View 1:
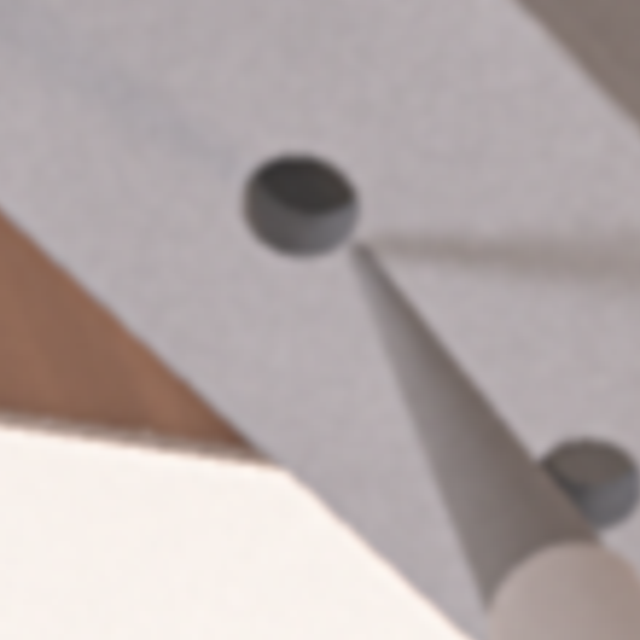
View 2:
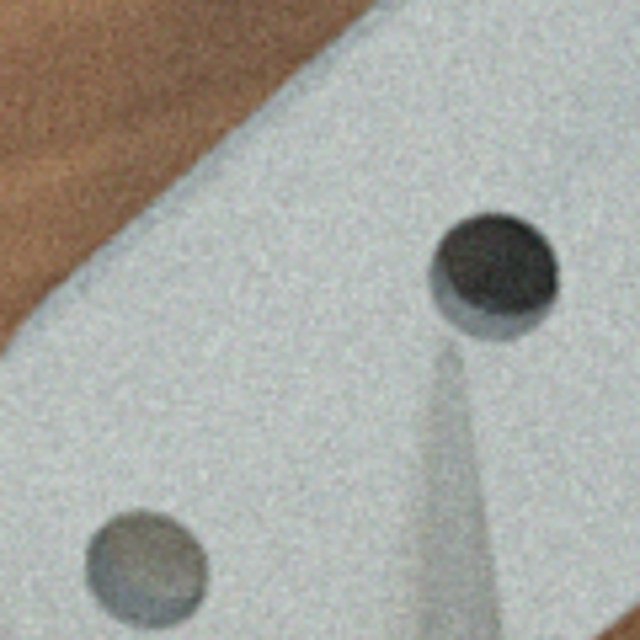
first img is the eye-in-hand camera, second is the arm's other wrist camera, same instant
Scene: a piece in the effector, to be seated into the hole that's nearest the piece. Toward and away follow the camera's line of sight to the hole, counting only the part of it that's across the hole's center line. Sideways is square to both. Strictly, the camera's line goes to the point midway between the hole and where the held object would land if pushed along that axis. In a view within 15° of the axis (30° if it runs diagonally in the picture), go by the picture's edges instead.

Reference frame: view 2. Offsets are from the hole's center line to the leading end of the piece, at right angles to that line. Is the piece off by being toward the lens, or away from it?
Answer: Away from the lens, 3.9 mm.
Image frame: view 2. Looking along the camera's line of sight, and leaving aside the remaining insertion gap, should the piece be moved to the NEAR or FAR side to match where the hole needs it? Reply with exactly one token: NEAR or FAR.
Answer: NEAR
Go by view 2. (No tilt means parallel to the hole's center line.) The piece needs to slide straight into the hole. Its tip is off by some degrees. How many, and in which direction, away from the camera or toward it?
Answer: 14 degrees, toward the camera.
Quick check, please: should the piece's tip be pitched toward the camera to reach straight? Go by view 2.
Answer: No
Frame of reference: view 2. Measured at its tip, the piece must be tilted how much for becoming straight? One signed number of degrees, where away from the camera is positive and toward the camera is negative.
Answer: +14°
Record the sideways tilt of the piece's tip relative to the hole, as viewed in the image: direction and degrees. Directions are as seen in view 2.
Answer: Left, 14°
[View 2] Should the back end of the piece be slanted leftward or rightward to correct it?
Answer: It should be slanted leftward.
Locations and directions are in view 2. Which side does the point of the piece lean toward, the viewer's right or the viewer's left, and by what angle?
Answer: The viewer's left, 14°
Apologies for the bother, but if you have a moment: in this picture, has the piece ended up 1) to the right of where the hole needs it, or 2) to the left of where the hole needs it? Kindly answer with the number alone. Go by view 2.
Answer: 2
